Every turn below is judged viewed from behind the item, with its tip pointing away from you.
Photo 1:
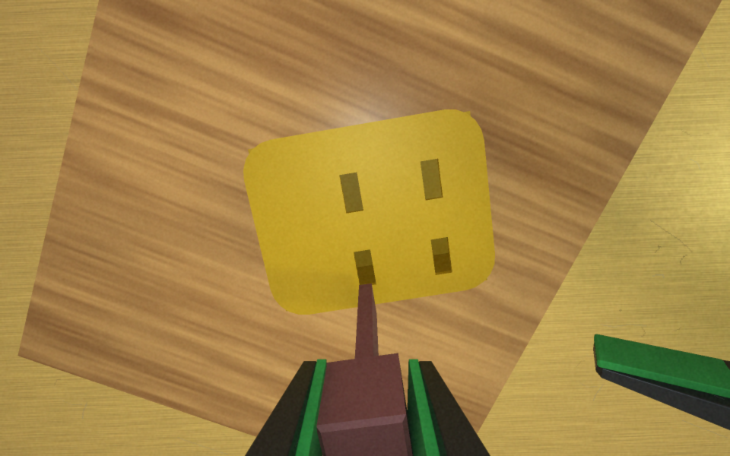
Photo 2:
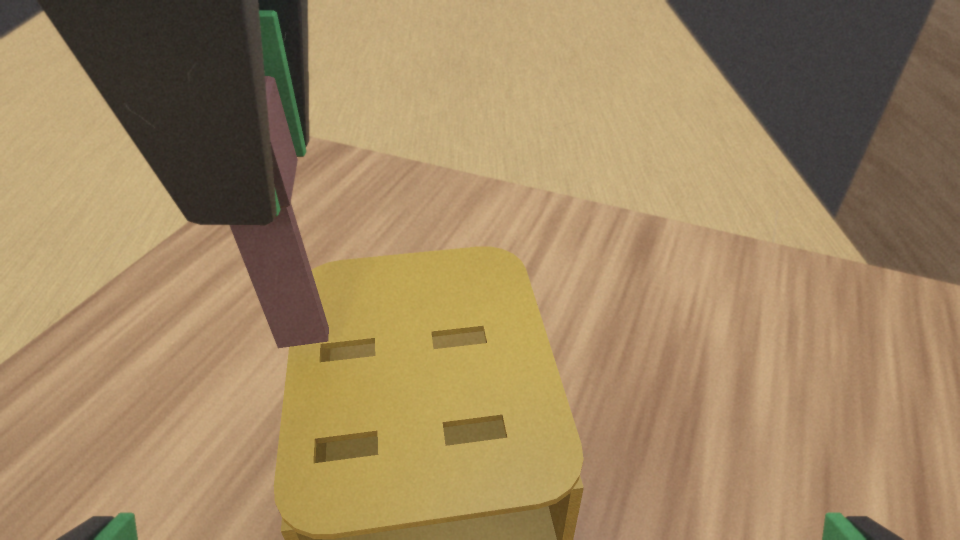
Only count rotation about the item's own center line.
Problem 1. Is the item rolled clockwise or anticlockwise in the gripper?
anticlockwise
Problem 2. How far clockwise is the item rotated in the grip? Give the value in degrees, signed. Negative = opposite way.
-9
